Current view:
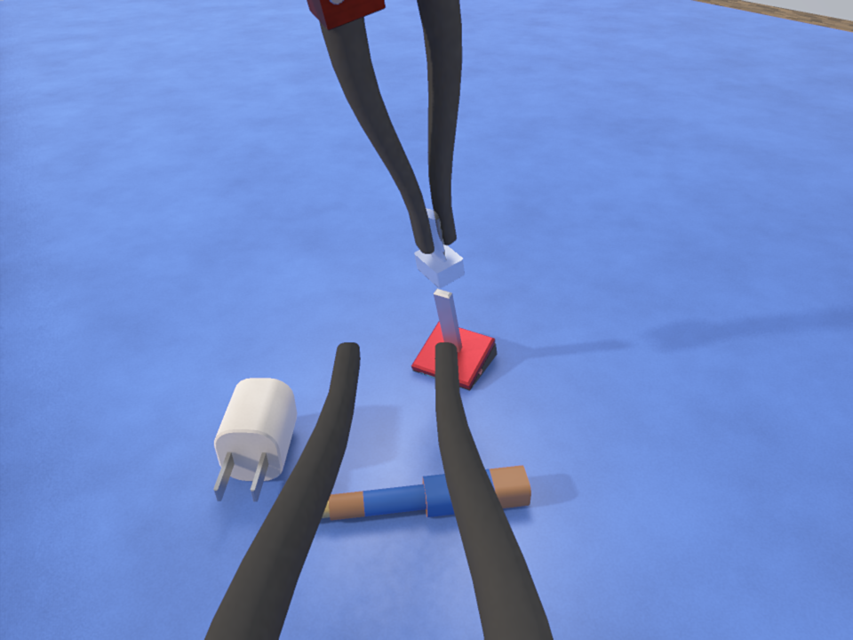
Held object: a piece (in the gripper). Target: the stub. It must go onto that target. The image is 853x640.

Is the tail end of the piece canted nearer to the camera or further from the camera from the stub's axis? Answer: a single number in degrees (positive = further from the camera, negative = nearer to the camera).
5
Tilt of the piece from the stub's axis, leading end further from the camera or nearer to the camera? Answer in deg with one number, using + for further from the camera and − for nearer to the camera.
-5
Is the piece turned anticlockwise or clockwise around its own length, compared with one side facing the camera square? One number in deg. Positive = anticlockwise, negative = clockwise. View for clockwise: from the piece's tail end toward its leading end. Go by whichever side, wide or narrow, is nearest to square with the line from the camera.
28
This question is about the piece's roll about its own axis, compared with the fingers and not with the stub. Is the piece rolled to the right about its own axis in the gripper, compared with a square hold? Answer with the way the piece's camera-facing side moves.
yes
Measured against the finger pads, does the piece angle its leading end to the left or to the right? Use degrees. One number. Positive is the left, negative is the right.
3
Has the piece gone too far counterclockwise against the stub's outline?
No
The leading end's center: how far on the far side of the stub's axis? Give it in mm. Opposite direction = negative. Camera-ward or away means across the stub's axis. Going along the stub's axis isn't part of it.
1.3
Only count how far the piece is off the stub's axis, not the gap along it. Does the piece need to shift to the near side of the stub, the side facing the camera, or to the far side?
near
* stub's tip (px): (442, 292)
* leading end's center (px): (440, 271)
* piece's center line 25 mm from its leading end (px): (432, 221)
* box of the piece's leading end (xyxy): [416, 254, 465, 289]
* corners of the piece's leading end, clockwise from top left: (416, 268), (441, 254), (465, 274), (439, 289)
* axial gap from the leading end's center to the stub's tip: 10.5 mm
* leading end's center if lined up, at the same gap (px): (438, 274)
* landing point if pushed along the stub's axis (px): (444, 289)
